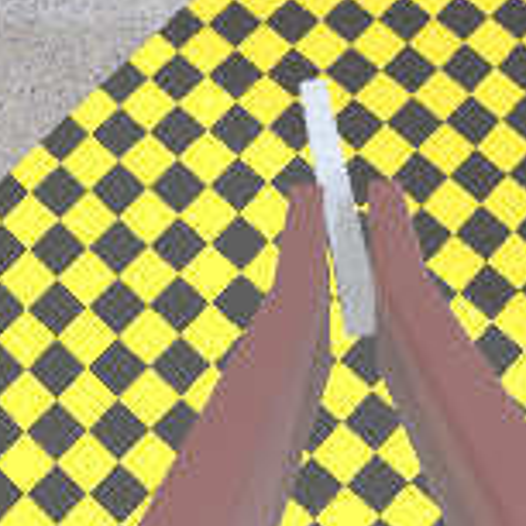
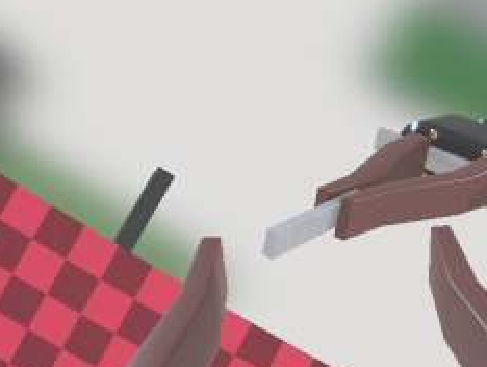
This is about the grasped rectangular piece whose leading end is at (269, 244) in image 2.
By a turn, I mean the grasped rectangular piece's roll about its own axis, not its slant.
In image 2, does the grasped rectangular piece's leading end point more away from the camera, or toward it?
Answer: toward
